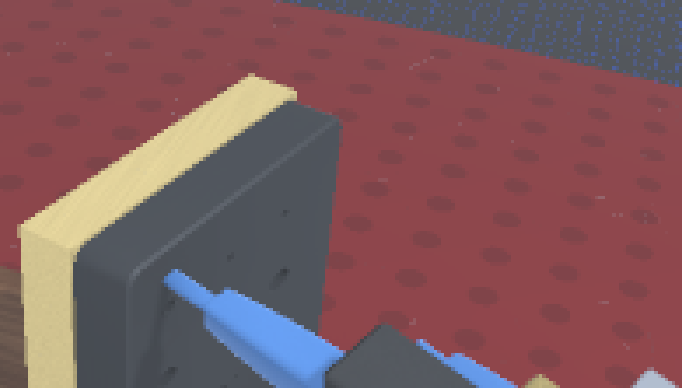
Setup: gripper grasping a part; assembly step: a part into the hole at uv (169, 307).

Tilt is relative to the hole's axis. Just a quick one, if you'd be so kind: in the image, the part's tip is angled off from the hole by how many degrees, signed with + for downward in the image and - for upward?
-9°
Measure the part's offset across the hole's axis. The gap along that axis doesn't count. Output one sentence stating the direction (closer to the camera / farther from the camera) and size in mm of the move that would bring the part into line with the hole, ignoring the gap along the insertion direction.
Move it 6.0 mm farther from the camera.
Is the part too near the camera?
Yes
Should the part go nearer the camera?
No
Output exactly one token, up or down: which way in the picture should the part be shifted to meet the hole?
down
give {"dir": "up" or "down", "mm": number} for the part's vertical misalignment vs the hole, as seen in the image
{"dir": "up", "mm": 5.8}
